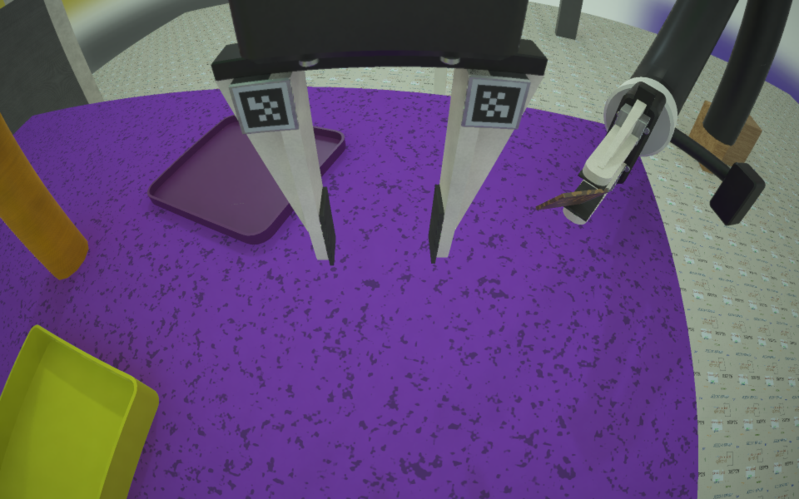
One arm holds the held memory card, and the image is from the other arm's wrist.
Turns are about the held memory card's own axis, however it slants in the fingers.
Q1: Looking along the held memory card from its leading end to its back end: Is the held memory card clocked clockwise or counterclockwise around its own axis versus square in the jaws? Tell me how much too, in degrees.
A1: Clockwise, 31 deg

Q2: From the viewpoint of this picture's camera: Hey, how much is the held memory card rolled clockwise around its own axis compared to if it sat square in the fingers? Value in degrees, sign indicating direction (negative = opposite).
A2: 31

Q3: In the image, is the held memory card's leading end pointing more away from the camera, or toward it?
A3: Toward

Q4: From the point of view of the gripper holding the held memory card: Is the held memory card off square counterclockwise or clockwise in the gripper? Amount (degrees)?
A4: Counterclockwise, 31 deg
